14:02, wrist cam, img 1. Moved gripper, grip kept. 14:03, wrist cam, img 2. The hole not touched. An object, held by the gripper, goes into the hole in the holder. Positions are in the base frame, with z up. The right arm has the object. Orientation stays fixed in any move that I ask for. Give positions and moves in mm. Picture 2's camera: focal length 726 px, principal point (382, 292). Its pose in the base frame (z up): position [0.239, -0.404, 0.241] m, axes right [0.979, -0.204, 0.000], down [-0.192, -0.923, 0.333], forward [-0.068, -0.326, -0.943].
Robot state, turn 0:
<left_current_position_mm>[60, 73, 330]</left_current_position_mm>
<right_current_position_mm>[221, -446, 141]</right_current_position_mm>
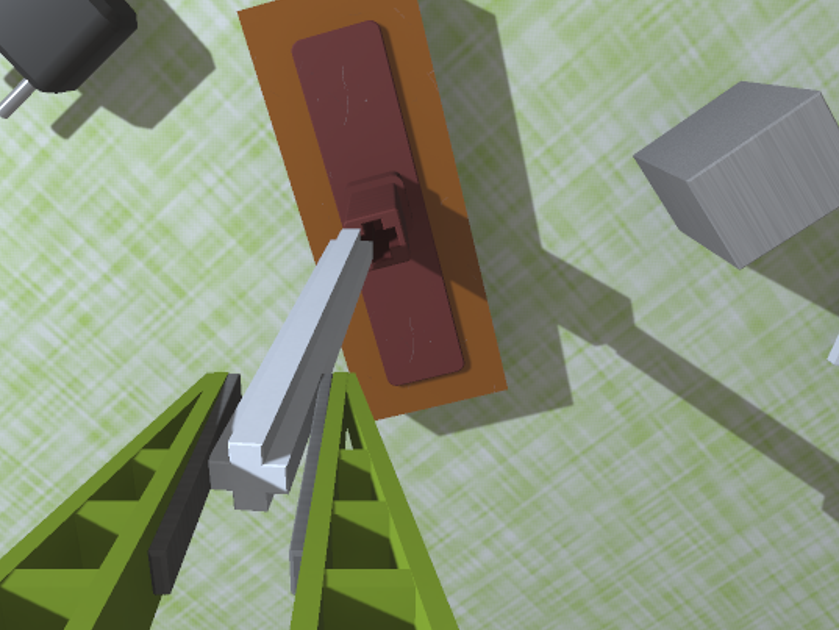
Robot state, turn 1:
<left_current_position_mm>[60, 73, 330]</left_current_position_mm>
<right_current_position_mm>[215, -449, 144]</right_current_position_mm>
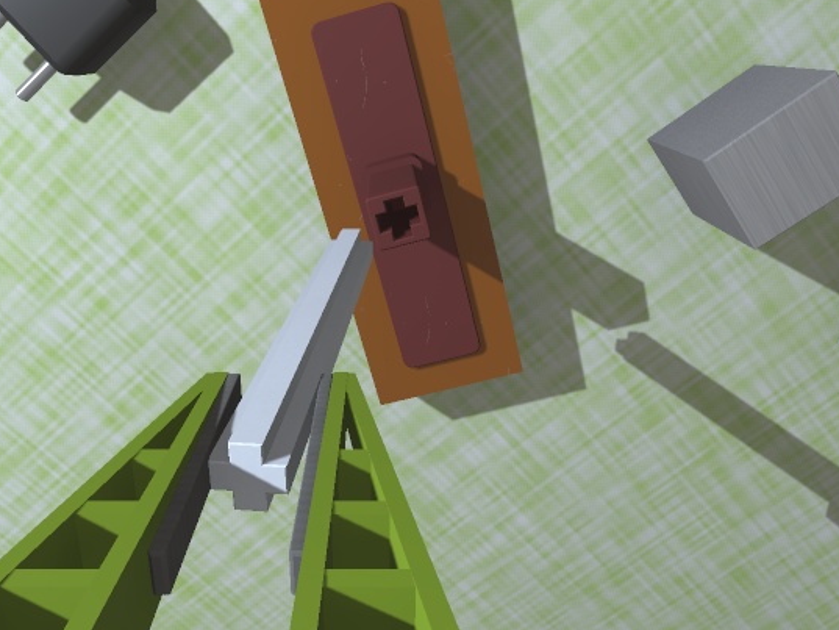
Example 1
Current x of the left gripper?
60
